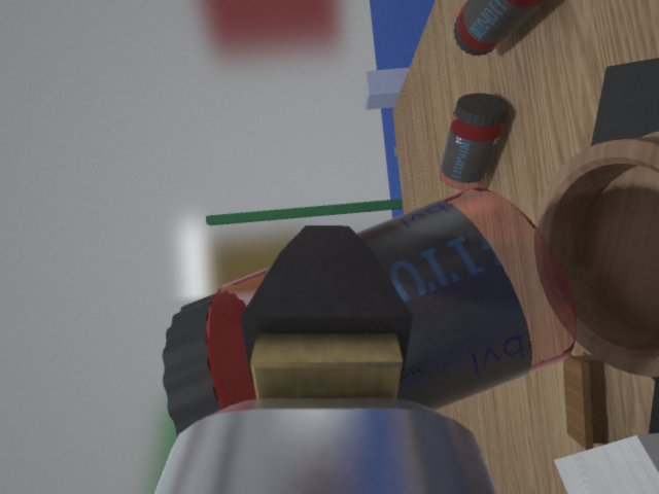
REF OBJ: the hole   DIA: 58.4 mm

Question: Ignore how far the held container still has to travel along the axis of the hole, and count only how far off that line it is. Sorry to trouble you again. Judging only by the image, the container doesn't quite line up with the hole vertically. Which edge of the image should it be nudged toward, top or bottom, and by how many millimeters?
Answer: Top, 1.5 mm
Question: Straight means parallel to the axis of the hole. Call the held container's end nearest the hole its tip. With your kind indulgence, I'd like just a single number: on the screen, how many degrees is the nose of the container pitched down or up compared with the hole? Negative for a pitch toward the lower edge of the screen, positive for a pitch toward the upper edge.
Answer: +16°
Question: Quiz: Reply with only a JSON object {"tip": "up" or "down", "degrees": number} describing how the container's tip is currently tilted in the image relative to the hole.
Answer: {"tip": "up", "degrees": 16}
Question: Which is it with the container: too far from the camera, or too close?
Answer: Too close to the camera, 1.6 mm.
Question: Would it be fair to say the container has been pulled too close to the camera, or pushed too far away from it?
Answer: pulled
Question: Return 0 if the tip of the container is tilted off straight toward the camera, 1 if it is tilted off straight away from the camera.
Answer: 0
